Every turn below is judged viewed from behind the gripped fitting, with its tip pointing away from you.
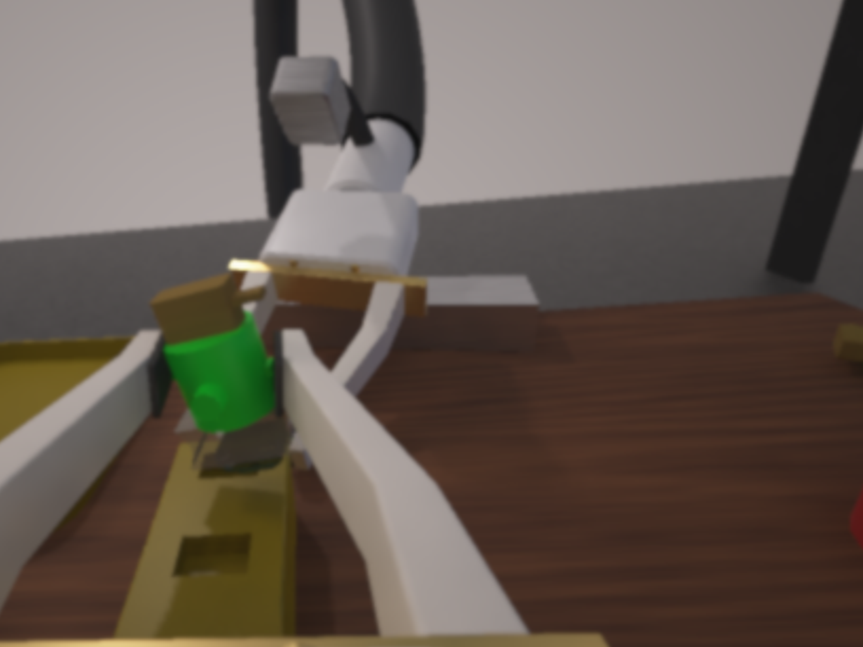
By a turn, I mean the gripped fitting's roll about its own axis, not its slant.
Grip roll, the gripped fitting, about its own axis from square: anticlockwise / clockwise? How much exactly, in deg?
Clockwise, 11°
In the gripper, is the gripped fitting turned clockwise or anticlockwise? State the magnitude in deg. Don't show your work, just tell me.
Clockwise, 11°
